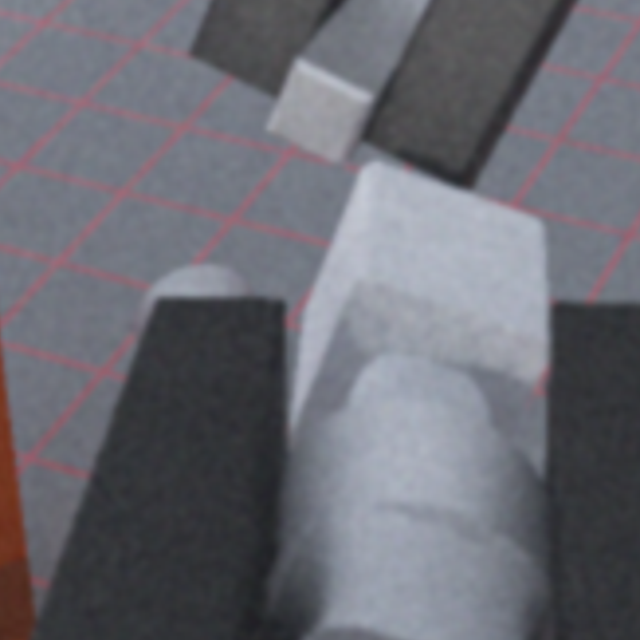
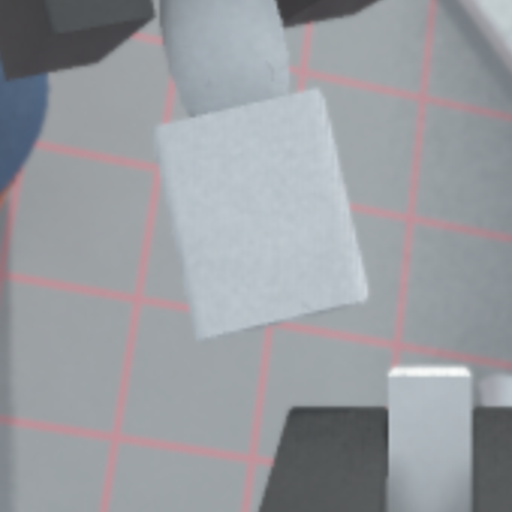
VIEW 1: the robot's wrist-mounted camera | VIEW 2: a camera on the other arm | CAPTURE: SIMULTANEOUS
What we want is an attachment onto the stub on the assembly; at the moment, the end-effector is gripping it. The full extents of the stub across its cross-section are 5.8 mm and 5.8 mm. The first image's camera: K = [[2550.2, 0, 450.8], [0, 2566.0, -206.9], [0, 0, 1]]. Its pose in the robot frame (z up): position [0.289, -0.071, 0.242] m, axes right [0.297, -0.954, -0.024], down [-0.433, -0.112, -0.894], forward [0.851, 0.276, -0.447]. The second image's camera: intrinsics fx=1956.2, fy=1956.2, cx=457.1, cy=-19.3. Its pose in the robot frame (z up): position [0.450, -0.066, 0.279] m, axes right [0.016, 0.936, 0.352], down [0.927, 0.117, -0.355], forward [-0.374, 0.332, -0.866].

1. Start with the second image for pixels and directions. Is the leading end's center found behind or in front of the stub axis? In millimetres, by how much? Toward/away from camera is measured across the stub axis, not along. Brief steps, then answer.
The second image: leading end at (286, 319), stub at (430, 367)
The first image: leading end at (423, 269), stub at (318, 116)
Let g be the gap along the axis, d the offset away from the second image's camera, and s the offset to the right in the second image
s ≈ -10.6 mm
In the second image it looks 3.5 mm out along the axis: 1.0 g + 0.03 d = 3.5
In the first image it looks 3.5 mm out along the axis: 0.46 g + 0.85 d + 0.25 s = 3.5
Solving: g = 3.3 mm, d = 5.4 mm
So: 5.4 mm behind

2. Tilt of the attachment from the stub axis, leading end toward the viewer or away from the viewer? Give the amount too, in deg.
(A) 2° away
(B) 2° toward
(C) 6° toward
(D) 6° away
A

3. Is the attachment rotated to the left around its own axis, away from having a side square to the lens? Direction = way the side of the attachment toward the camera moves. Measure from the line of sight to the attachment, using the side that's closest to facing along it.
Yes

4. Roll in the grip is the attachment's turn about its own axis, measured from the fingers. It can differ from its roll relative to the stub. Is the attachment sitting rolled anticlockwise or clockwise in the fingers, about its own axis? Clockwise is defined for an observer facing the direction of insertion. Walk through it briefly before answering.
Across its leading end, its midline runs from (204, 339) to (368, 300)
Square in the fingers, that would run from (206, 340) to (364, 300)
So it's rolled about 20° clockwise
So: Clockwise

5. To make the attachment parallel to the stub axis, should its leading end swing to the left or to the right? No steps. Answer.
Left

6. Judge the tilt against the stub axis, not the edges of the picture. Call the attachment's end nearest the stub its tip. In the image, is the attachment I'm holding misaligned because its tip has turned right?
Yes
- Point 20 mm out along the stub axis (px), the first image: (221, 239)
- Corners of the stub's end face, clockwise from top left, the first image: (298, 68), (364, 101), (337, 163), (272, 130)
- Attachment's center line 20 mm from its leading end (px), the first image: (417, 432)
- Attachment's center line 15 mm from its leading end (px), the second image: (243, 124)
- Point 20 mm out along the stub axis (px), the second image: (430, 91)
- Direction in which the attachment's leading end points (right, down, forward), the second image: [0.23, 0.97, -0.12]
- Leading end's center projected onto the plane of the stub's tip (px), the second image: (286, 365)
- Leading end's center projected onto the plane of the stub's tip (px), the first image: (435, 248)
